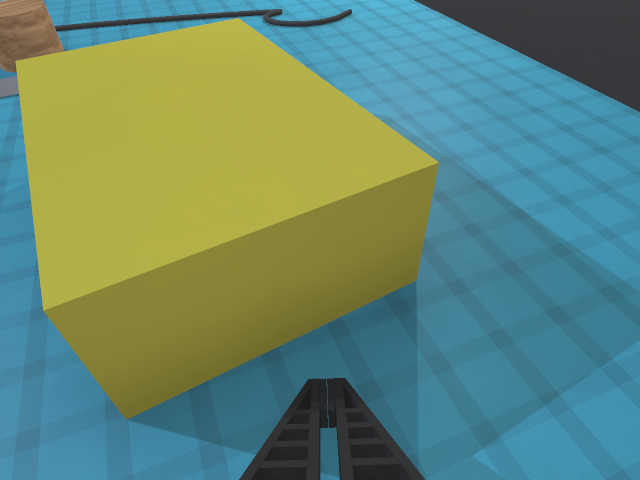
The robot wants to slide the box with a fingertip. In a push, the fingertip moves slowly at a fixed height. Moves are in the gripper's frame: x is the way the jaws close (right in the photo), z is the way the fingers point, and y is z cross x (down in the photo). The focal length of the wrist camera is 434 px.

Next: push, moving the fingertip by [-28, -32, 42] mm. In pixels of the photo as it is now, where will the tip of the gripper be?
[262, 280]

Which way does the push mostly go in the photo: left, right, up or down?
up

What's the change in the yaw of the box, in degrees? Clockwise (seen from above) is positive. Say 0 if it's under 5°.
0

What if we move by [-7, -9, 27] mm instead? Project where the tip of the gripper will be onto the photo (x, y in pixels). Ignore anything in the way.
[309, 338]

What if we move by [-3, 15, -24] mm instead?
[319, 466]
